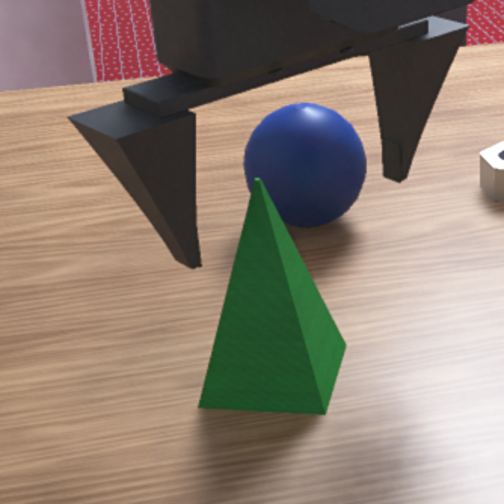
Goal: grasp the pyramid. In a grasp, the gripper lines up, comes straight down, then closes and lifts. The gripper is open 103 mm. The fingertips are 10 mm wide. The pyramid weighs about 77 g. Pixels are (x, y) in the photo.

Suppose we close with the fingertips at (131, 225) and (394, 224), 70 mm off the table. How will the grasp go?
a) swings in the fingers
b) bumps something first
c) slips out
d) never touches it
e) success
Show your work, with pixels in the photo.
Way in: clear.
The fingers overlap it by 19 mm from their tips.
Width at the pads: 13 mm
Once gripped, the pads press on it about 15° from head-on.
Weight: about 77 g
Center of mass: (270, 328), 0 mm horizontally from the middle of where it's gripped
The pads can hold that.
Answer: e
